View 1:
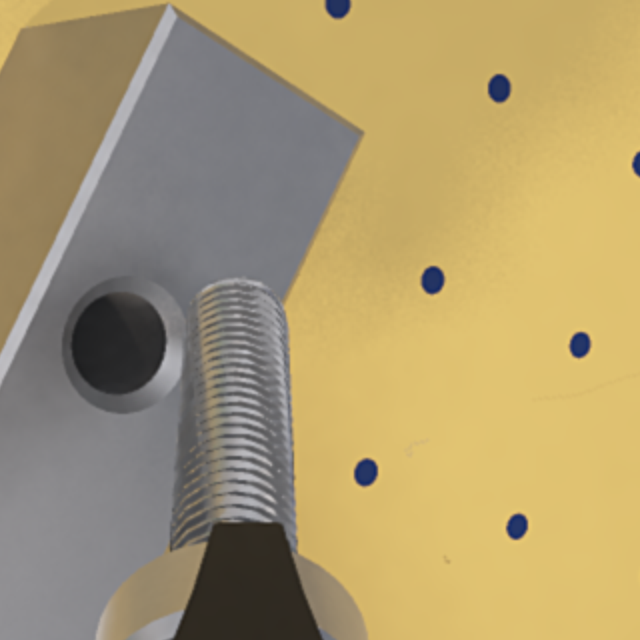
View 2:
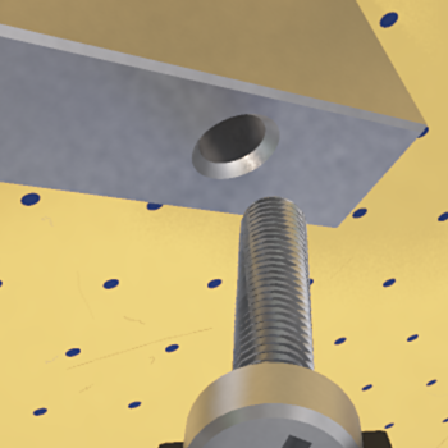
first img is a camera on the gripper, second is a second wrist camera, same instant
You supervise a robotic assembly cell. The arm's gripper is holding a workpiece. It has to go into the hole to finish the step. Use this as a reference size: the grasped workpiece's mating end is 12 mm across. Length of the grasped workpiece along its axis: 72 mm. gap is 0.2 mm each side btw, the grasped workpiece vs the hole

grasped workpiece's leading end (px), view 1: (236, 321)
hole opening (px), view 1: (126, 345)
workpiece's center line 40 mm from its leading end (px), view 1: (234, 511)
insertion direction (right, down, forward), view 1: [-0.47, -0.15, 0.87]
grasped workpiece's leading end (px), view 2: (273, 224)
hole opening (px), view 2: (236, 147)
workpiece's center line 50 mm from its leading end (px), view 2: (273, 384)
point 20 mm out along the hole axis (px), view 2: (275, 234)
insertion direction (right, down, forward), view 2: [-0.34, -0.80, 0.49]
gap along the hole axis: 12.0 mm
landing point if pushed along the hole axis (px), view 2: (251, 174)
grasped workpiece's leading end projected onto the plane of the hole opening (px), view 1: (190, 312)

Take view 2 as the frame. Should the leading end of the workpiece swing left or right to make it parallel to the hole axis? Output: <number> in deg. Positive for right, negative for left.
-10

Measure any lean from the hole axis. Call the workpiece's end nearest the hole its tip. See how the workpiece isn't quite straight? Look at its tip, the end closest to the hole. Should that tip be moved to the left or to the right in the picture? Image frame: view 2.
Left

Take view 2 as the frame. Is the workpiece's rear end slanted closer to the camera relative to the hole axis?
yes

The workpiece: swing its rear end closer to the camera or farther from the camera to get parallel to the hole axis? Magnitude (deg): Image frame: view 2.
farther, 33 deg

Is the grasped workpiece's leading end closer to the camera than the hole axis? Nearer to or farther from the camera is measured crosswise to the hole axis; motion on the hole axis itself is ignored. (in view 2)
no

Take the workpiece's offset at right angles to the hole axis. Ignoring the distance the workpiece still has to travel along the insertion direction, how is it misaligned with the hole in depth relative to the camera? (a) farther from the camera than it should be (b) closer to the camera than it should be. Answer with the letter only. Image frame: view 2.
a
